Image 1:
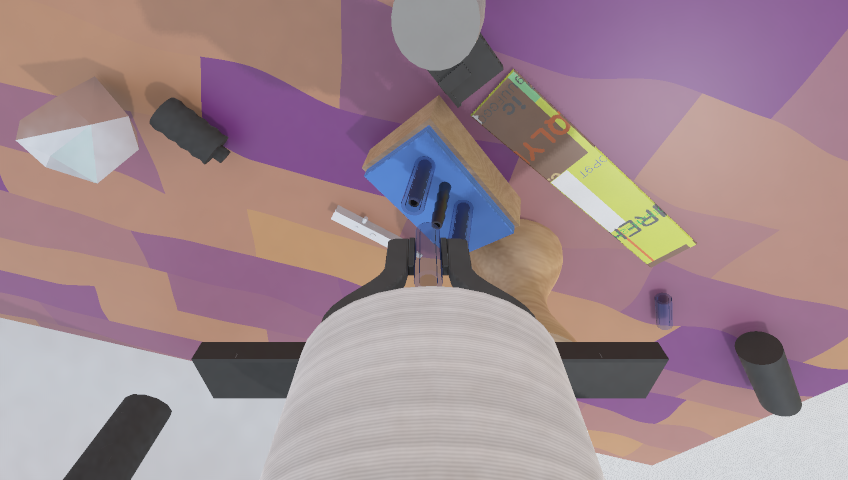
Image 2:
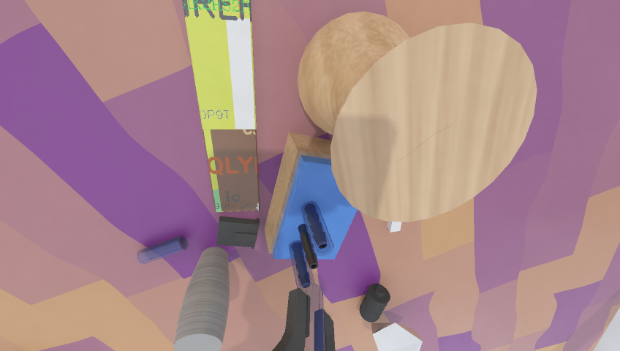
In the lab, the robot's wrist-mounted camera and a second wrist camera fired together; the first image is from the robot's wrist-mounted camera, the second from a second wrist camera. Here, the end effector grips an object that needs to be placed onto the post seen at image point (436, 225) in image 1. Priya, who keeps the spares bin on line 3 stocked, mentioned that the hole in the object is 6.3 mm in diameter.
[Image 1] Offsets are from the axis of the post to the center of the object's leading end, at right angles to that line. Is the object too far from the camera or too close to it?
Too close to the camera, by 4.4 mm.
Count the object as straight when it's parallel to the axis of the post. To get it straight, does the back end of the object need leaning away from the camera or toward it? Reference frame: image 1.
Away from the camera
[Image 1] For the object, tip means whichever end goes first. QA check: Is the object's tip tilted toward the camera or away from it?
The tip is tilted 11.9° away from the camera.
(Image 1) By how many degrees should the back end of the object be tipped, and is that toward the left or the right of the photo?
8.1°, toward the left.
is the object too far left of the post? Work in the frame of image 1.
yes
